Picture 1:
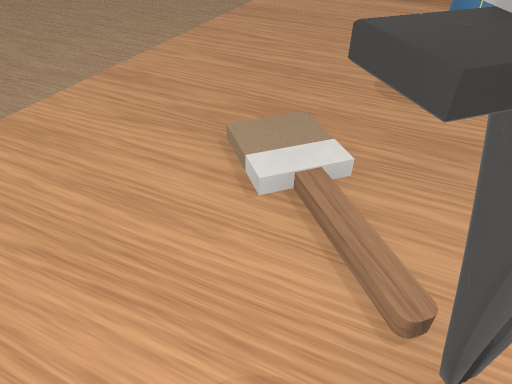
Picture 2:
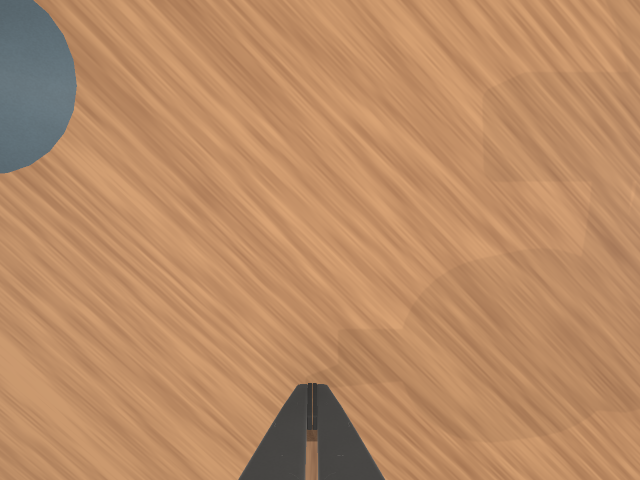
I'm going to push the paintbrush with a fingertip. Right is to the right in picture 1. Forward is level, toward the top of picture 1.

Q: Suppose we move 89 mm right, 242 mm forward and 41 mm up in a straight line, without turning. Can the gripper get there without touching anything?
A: Yes.
